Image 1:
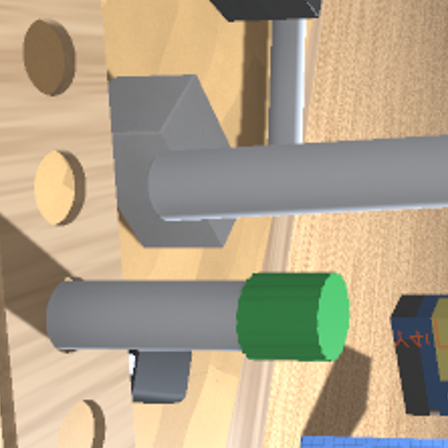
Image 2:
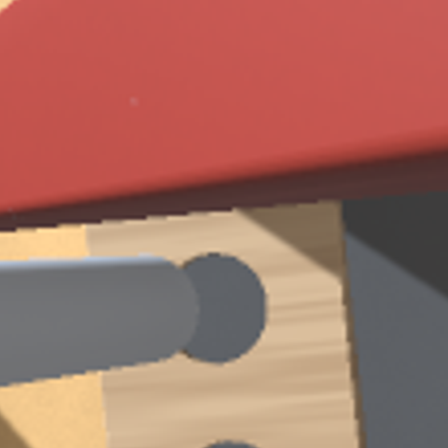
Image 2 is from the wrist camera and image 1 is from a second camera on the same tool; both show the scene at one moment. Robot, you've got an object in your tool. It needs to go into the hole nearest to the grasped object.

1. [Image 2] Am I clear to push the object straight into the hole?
Not yet. Swing the object's rear end 2° up in the image, pivoting on its tip. Move the object 0.5 mm toward the camera. Then guide it straight in.
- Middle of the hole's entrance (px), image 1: (61, 187)
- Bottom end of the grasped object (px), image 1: (162, 186)
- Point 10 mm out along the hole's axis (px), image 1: (111, 187)
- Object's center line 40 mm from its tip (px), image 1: (376, 174)
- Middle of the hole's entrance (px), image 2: (213, 308)
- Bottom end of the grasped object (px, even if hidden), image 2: (150, 308)
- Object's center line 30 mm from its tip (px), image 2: (37, 319)
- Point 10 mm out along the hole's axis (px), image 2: (184, 308)
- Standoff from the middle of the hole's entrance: 19.6 mm
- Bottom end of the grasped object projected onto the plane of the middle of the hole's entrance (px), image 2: (209, 308)
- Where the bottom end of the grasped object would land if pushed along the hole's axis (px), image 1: (63, 187)
